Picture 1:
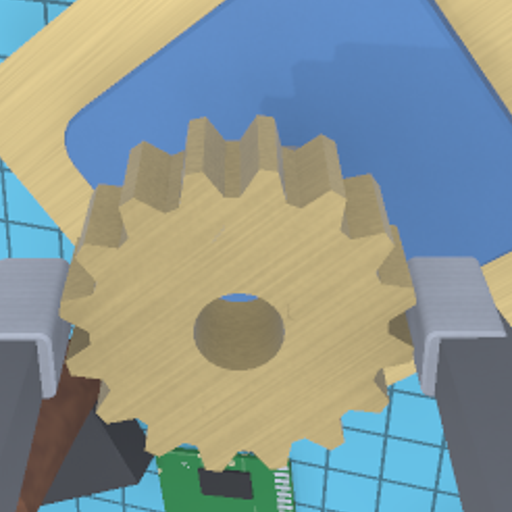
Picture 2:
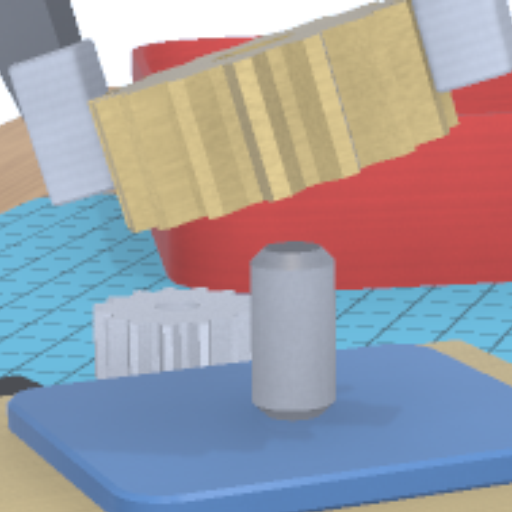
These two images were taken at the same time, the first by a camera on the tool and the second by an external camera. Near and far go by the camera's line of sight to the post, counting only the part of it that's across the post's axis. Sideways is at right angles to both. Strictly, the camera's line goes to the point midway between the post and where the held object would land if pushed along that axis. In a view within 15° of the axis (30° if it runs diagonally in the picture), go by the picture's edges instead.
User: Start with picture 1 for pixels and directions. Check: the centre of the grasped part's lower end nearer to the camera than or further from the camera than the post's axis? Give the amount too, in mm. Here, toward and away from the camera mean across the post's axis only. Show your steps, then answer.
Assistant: Picture 1: leading end at (238, 266), post at (256, 236)
Picture 2: leading end at (291, 176), post at (292, 247)
Let g be the gap along the axis, d the offset away from picture 1's camera, and s the offset to the right in picture 1
s ≈ 0.0 mm
In picture 1 it looks 5.3 mm out along the axis: 0.53 g + 0.85 d = 5.3
In picture 2 it looks 9.8 mm out along the axis: 0.98 g + 0.15 d + 0.14 s = 9.8
Solving: g = 10.0 mm, d = 0.0 mm
So: 0.0 mm
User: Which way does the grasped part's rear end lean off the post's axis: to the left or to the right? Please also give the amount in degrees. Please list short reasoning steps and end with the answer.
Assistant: Leading end at (238, 266)
10 mm back along its center line: (239, 300)
If it were straight, that would be at (218, 300)
The difference has a component of 17.7 px to the right
At about 7.06 px/mm, that's 17.7 / 7.06 = 2.5 mm
Its rear end leans asin(2.5 / 10) = 14° that way, so its leading end points to the left
So: Right, 14°
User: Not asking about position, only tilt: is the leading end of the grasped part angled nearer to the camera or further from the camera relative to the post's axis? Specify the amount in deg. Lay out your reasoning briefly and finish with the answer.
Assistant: Leading end at (238, 266)
10 mm back along its center line: (239, 300)
If it were straight, that would be at (218, 300)
The difference has a component of 8.0 px nearer to the camera
At about 5.75 px/mm, that's 8.0 / 5.75 = 1.4 mm
Its rear end leans asin(1.4 / 10) = 8° that way, so its leading end points further from the camera
So: Further, 8°
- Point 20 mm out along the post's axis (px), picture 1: (218, 300)
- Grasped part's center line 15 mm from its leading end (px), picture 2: (260, 71)
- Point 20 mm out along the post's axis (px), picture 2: (291, 103)
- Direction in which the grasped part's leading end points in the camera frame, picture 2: [0.31, 0.91, 0.26]
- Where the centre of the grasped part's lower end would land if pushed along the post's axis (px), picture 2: (292, 247)
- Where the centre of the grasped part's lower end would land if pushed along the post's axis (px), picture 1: (257, 236)
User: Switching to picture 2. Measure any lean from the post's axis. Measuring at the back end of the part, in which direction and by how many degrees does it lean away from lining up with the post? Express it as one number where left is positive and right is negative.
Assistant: +16°
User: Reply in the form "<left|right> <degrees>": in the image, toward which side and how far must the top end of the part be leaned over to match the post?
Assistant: right 16
